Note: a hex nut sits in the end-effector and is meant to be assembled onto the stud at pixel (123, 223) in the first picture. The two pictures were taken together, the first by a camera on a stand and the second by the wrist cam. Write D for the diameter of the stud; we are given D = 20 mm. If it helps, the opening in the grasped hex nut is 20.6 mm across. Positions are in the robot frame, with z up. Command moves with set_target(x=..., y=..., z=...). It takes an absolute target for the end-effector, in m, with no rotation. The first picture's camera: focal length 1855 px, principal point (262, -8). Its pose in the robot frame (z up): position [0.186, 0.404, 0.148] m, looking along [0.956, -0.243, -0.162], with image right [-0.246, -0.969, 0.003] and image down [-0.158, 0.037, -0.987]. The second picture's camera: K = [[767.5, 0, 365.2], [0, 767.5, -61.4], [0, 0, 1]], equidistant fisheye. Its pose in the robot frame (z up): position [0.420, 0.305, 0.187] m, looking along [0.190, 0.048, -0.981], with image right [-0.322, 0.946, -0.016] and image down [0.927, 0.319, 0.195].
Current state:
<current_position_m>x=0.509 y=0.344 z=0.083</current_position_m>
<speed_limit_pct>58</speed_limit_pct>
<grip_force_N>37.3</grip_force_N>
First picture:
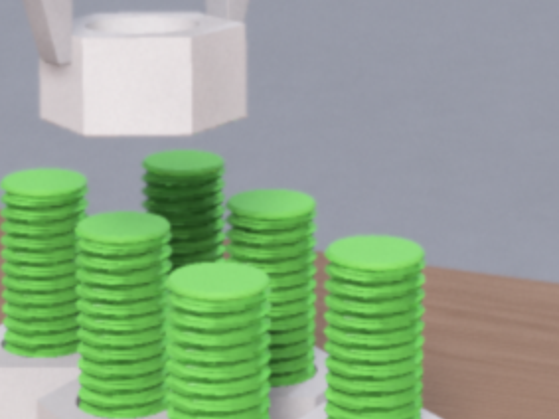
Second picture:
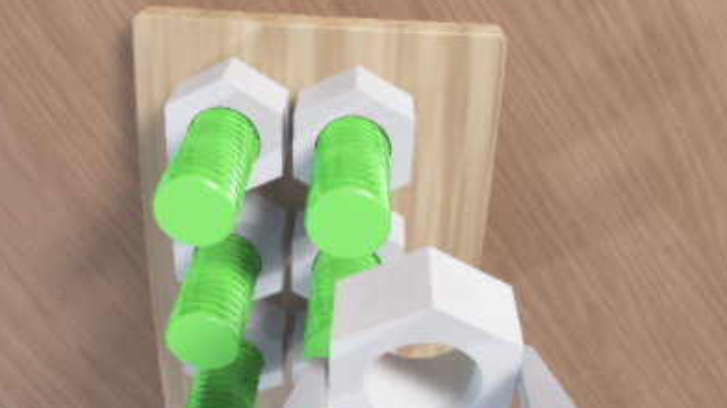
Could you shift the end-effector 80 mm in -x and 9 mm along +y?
set_target(x=0.429, y=0.353, z=0.083)
